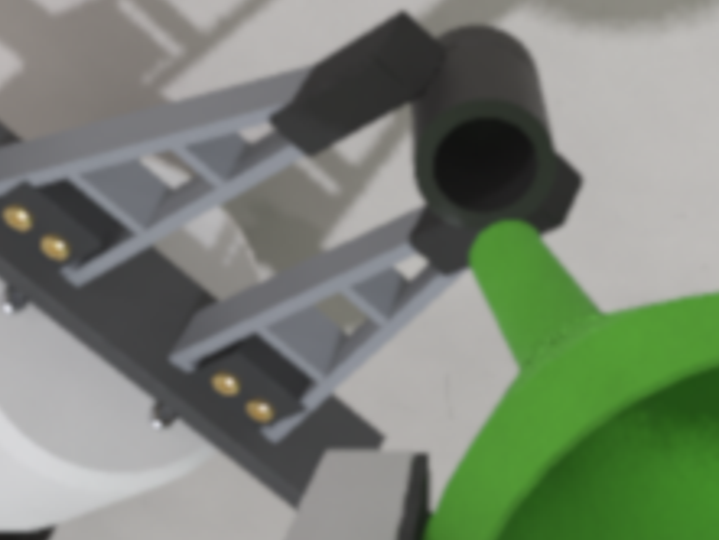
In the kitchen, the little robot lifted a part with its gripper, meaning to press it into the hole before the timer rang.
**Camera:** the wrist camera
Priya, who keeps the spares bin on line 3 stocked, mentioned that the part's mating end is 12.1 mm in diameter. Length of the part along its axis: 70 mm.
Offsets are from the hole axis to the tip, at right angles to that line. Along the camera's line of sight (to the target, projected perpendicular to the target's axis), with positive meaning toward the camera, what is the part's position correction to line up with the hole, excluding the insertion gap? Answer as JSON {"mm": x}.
{"mm": 6.8}

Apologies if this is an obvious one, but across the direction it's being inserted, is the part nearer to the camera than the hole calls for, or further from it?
further

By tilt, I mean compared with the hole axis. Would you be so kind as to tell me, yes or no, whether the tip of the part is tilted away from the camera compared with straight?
No

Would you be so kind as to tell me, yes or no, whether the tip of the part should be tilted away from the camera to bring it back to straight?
Yes

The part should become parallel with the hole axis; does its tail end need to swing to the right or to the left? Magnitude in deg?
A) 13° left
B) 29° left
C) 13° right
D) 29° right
A

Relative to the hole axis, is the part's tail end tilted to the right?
Yes
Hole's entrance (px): (485, 165)
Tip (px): (505, 255)
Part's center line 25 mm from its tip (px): (571, 356)
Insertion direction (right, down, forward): [-0.13, -0.31, 0.94]
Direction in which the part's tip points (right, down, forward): [-0.36, -0.31, 0.88]
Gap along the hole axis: 12.9 mm
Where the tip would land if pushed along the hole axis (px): (499, 209)
